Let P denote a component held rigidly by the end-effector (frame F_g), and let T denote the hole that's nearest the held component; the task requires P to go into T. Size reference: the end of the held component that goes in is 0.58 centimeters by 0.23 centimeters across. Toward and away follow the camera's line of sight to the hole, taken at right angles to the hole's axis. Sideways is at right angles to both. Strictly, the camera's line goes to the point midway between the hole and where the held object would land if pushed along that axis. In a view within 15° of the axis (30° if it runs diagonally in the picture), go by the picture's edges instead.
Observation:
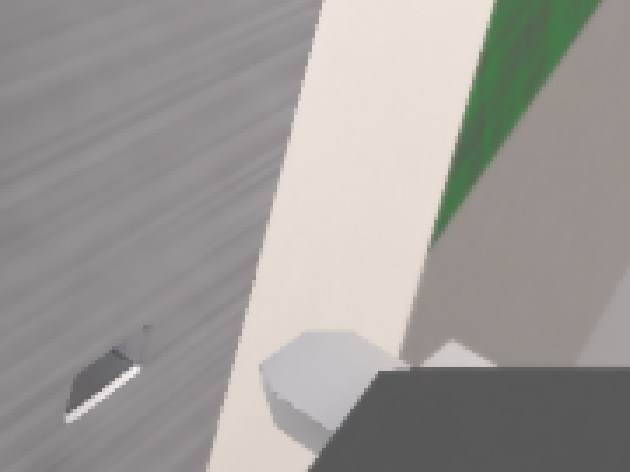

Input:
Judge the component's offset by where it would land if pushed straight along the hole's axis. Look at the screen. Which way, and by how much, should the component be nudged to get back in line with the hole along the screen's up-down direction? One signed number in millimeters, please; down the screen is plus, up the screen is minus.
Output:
+5.0 mm

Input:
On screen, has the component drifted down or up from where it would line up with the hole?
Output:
Up

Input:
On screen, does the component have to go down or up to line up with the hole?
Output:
Down

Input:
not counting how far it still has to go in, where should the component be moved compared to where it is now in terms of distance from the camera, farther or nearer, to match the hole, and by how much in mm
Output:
farther, 3.8 mm

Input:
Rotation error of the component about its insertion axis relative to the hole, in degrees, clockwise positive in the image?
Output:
-14

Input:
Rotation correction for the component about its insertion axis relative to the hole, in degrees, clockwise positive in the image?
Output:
+14

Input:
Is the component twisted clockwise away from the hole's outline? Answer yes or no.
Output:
No

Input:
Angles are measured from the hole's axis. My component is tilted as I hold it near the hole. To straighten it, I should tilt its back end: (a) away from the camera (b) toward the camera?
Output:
a

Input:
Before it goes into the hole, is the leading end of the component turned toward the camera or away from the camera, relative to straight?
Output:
away

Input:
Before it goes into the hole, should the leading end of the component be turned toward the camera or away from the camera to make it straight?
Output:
toward
